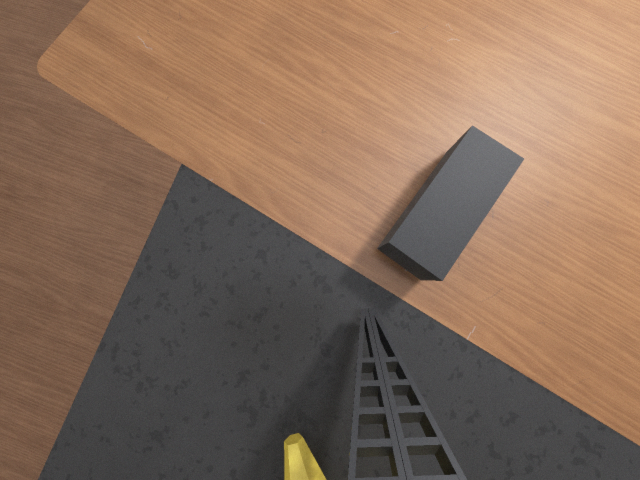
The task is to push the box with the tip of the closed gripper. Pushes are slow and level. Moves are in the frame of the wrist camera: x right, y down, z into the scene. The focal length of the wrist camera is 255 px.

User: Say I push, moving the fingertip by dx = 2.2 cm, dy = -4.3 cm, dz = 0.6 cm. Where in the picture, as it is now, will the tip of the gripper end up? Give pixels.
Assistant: (404, 232)

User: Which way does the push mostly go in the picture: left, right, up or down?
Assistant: up

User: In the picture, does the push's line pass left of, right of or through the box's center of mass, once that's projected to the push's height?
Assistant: Left of it

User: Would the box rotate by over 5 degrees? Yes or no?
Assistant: Yes

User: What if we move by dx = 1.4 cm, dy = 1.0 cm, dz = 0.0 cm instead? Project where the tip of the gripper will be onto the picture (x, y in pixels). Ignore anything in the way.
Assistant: (394, 331)

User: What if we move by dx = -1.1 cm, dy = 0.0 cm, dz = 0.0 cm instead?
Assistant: (347, 313)
